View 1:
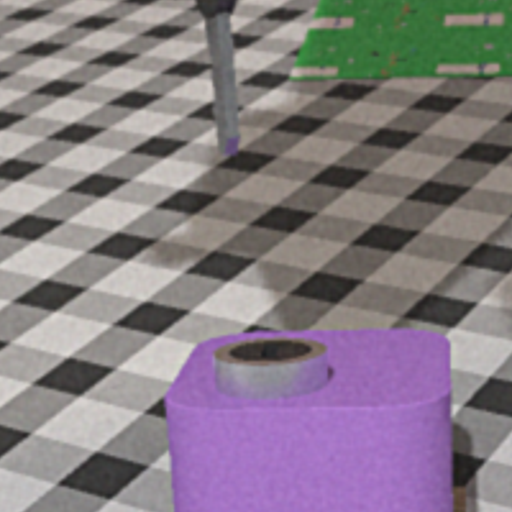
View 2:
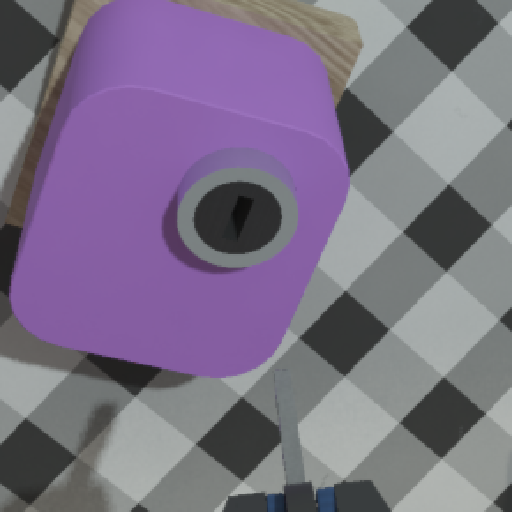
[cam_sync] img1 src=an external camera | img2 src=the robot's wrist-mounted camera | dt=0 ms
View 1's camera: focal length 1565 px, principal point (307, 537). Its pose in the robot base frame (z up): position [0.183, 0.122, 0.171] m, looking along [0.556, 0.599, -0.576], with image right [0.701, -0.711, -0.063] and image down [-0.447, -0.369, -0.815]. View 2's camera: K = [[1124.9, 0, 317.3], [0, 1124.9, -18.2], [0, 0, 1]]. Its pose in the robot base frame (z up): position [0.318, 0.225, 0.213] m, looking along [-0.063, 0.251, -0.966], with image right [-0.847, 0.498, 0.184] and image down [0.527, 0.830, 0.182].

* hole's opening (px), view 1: (270, 350)
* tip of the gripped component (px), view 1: (228, 154)
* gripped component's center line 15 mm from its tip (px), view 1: (220, 56)
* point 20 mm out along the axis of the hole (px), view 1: (263, 230)
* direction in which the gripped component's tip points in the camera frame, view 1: [0.07, 0.93, 0.36]
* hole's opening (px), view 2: (238, 218)
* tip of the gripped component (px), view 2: (281, 376)
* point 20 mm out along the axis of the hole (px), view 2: (243, 303)
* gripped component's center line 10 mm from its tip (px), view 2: (289, 435)
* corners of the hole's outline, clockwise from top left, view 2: (239, 195), (254, 199), (237, 241), (221, 237)
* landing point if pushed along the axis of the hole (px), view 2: (267, 228)
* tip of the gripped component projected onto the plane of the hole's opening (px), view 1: (240, 350)
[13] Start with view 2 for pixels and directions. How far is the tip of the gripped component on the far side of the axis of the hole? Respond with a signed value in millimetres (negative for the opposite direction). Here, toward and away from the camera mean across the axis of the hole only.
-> 2.5
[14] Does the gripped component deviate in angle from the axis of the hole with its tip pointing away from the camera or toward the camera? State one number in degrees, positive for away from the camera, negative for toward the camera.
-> -0.2
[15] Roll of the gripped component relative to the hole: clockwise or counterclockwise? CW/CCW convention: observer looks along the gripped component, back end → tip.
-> counterclockwise
